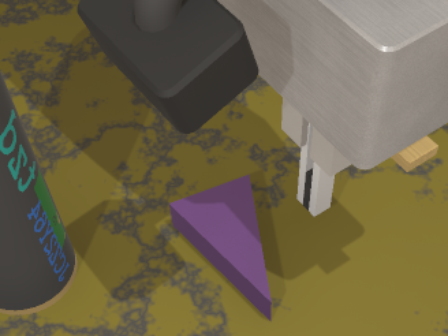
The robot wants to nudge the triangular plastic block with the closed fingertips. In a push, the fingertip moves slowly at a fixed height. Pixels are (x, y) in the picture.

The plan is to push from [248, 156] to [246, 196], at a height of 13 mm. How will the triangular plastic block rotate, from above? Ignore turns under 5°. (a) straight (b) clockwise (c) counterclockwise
b

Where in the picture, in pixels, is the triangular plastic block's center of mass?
[229, 235]

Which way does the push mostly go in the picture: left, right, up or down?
down
